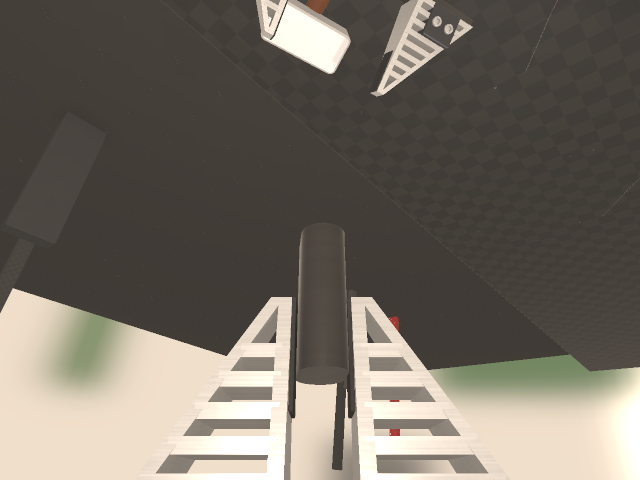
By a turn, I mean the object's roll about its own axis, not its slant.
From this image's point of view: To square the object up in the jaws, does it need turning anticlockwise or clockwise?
Anticlockwise

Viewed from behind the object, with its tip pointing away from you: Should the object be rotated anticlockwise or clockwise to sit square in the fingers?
Anticlockwise

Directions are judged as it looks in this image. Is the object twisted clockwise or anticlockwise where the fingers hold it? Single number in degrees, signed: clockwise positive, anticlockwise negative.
6
